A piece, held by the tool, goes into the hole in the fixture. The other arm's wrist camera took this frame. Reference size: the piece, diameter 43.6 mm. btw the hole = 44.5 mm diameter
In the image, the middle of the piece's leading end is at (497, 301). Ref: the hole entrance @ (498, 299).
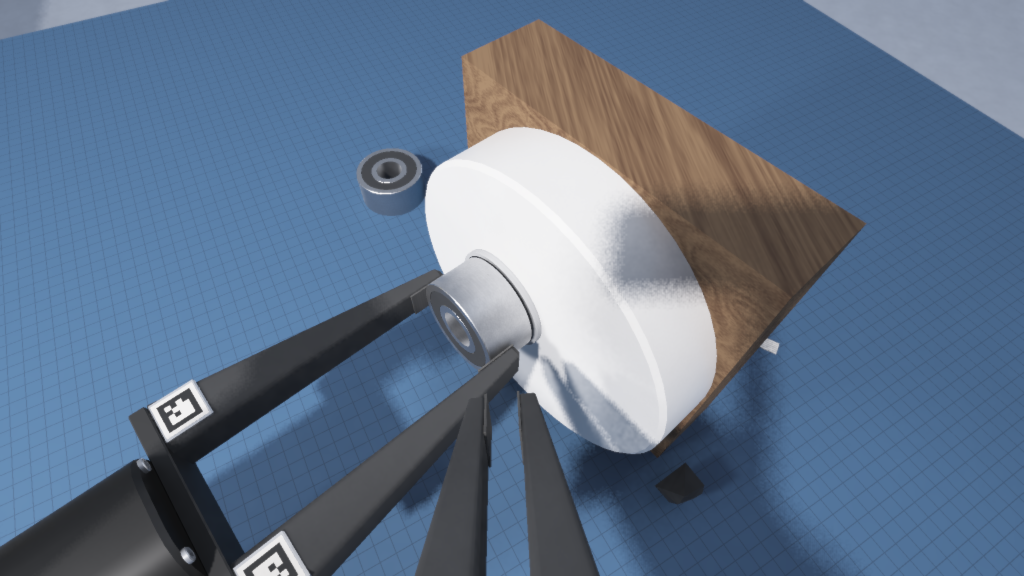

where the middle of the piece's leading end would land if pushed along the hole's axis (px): (501, 298)
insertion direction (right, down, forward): [0.75, -0.54, 0.37]
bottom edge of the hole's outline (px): (528, 341)
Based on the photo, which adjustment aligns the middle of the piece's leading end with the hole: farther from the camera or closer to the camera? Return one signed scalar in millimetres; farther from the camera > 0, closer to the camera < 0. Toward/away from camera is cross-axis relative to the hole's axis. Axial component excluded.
3.8
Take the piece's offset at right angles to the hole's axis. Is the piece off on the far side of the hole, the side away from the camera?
No
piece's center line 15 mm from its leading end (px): (469, 321)
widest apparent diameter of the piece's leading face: 102 px
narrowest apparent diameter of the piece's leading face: 37 px
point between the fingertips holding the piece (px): (478, 316)
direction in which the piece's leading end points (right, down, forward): [0.75, -0.52, 0.39]
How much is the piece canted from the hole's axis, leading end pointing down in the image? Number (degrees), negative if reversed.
1
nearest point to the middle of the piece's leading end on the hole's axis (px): (494, 303)
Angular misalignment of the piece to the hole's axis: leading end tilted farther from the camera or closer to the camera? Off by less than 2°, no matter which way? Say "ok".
ok
